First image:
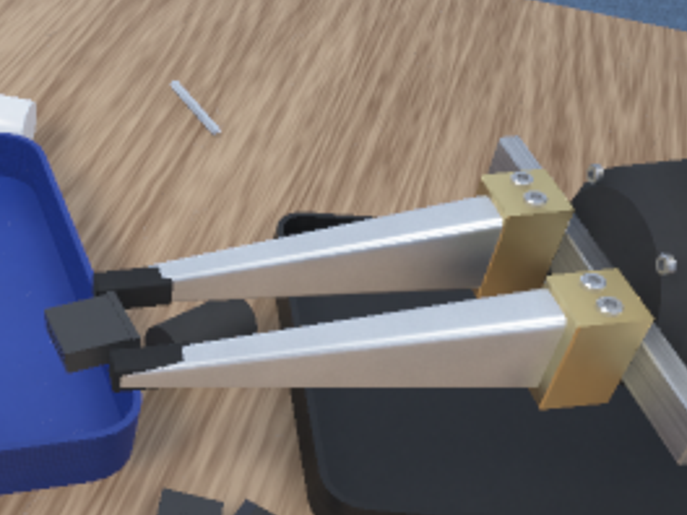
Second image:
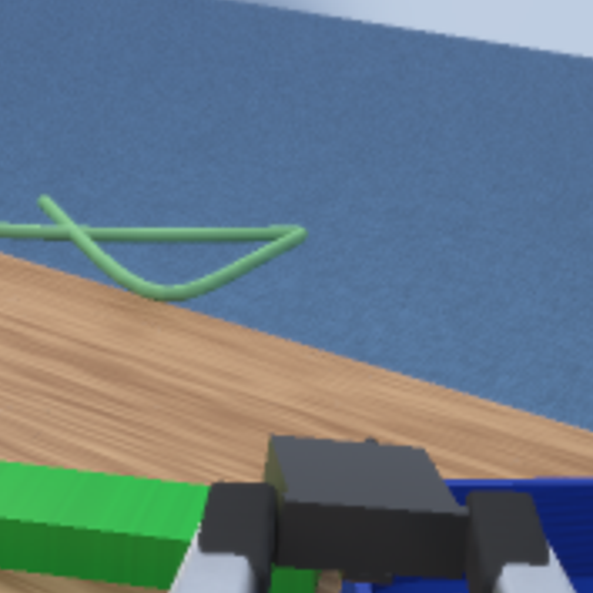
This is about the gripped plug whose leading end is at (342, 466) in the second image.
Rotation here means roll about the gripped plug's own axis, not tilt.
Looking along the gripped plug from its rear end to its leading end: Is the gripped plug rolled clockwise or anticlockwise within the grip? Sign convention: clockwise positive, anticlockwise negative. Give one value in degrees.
7
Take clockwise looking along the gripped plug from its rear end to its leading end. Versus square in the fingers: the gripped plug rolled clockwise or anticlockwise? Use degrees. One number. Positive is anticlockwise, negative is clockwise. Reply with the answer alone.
-7
